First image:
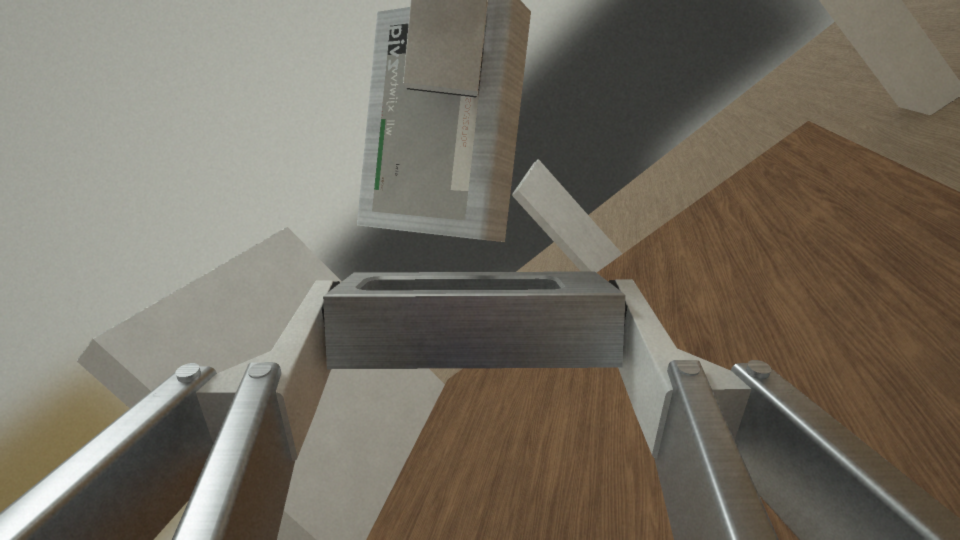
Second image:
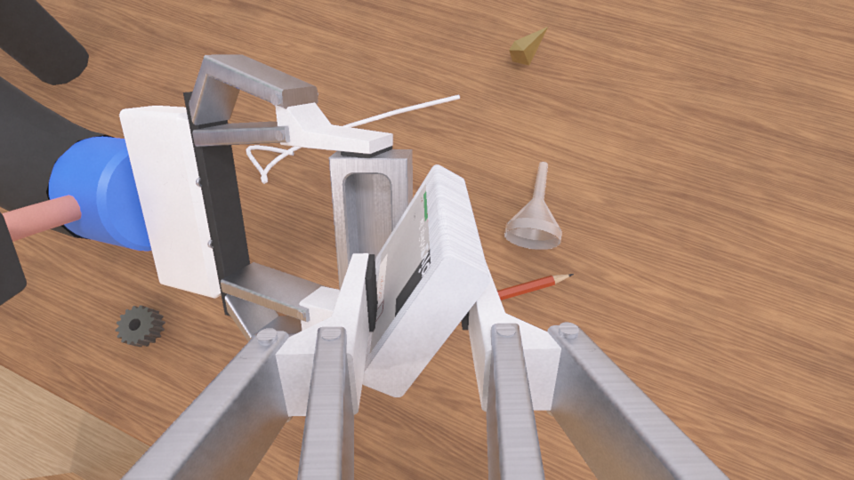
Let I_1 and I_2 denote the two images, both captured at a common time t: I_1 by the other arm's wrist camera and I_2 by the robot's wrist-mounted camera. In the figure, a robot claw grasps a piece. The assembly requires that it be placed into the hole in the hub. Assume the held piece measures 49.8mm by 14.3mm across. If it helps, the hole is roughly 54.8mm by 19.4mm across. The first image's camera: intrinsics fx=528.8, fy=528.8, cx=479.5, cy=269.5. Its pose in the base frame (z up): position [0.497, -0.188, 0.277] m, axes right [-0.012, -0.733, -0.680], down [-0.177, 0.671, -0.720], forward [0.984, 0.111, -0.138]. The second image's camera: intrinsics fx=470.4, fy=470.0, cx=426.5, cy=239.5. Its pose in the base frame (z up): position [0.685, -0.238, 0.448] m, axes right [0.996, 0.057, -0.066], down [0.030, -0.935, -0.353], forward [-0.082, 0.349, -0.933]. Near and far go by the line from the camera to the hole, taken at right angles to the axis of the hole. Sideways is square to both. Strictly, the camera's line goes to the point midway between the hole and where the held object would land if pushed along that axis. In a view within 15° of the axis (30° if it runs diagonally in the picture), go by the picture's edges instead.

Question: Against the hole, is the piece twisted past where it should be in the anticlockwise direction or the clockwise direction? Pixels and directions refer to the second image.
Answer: clockwise
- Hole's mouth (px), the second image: (369, 235)
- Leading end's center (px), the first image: (427, 233)
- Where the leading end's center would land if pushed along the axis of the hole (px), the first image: (428, 268)
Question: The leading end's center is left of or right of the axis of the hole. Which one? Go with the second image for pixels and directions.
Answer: Right
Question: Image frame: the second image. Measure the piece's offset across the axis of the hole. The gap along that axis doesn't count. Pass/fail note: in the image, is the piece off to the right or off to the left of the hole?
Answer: Off to the right
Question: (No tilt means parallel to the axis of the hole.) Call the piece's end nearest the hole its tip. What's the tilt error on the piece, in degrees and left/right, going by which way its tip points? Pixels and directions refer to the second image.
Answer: 8° left
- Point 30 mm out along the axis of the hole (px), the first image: (460, 173)
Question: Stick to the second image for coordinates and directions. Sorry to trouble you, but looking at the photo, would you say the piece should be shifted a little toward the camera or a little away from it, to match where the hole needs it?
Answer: away
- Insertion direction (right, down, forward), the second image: [0.08, -0.38, 0.92]
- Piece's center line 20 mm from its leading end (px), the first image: (434, 170)
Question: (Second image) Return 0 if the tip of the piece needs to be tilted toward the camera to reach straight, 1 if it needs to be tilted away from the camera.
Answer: 1
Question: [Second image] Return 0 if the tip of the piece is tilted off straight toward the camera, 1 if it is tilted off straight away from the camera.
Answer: 0
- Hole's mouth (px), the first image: (461, 282)
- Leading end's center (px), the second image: (418, 222)
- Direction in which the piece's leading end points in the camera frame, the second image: [-0.03, -0.48, 0.88]
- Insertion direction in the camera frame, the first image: [0.00, 0.99, 0.17]
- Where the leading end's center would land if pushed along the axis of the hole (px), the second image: (421, 213)
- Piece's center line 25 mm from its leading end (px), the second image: (419, 253)
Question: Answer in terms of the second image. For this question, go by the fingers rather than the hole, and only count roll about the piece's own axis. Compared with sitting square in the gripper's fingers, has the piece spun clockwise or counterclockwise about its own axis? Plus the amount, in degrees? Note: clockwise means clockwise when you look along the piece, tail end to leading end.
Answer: 31° clockwise
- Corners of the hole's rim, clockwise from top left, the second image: (343, 174), (389, 174), (393, 291), (351, 290)
